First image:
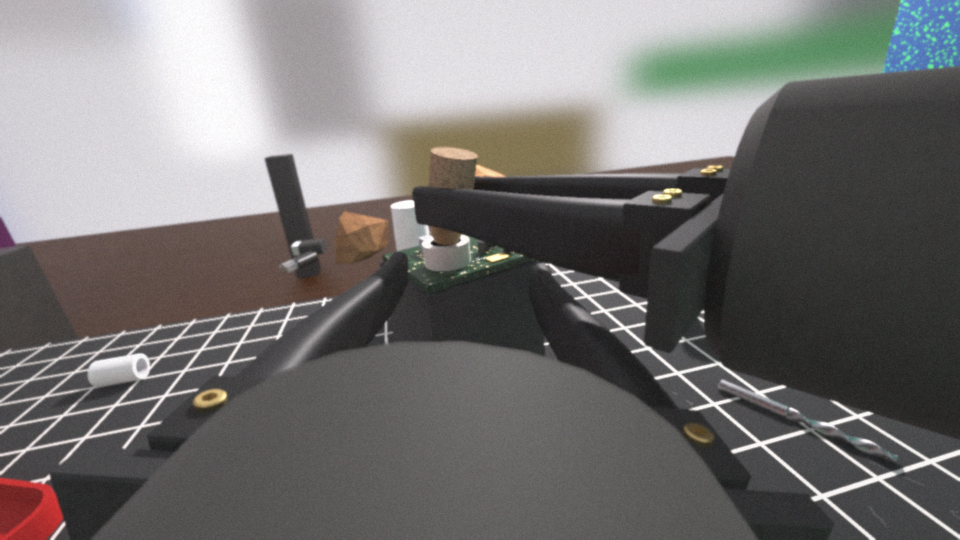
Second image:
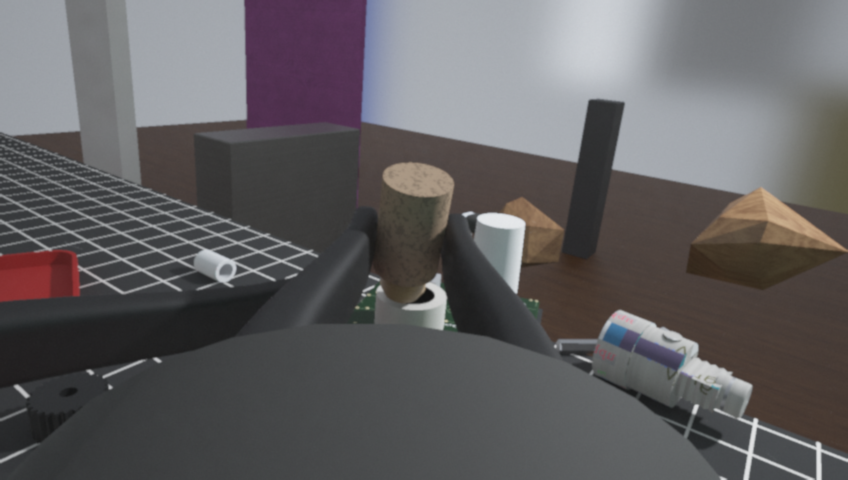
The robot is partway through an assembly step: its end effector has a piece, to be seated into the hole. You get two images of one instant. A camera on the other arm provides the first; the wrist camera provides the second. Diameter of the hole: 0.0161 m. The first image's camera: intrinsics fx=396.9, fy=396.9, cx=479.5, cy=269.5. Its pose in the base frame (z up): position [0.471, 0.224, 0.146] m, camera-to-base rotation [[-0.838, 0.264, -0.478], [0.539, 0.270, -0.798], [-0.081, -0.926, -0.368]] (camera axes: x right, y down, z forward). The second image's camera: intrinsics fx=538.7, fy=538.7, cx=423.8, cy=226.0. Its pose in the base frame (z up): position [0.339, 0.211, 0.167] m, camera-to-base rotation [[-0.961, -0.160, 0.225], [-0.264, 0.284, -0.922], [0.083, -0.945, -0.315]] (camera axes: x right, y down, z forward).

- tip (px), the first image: (445, 239)
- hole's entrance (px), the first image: (445, 241)
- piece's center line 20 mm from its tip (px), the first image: (449, 202)
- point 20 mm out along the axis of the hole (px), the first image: (441, 204)
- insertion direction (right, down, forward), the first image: [0.08, 0.93, 0.37]
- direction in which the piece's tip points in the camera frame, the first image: [-0.14, 0.87, 0.47]
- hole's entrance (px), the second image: (411, 293)
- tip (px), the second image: (401, 291)
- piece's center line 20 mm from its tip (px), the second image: (408, 244)
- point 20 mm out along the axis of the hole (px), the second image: (415, 240)
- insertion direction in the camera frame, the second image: [-0.08, 0.95, 0.32]
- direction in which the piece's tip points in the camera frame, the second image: [-0.14, 0.84, 0.53]
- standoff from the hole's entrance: 2.4 mm
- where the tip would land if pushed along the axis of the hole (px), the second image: (401, 297)
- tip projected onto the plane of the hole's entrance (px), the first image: (446, 244)
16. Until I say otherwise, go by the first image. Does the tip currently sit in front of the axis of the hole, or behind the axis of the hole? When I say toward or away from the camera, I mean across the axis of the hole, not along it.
in front
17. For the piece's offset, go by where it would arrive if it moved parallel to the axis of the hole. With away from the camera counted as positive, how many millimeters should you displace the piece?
5.3 mm
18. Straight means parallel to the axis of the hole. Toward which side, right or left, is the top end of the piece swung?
right
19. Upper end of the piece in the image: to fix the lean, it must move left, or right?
left
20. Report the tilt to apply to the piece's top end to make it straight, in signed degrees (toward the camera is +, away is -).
-8.2°
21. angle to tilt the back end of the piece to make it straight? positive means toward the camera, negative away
-8.2°
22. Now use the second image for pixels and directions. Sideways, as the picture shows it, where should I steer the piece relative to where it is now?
Further right
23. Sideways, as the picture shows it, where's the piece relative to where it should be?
Too far left
